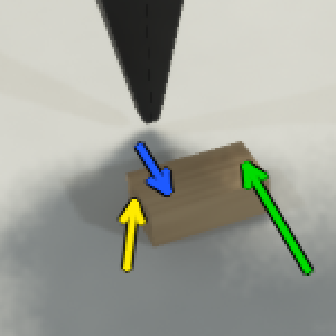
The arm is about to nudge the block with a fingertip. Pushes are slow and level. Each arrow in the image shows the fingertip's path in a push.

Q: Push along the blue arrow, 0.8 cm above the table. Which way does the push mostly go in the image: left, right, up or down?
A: down

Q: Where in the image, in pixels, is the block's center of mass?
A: (199, 192)

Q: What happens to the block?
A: It slides, and turns counterclockwise by about 20° (seen from above).
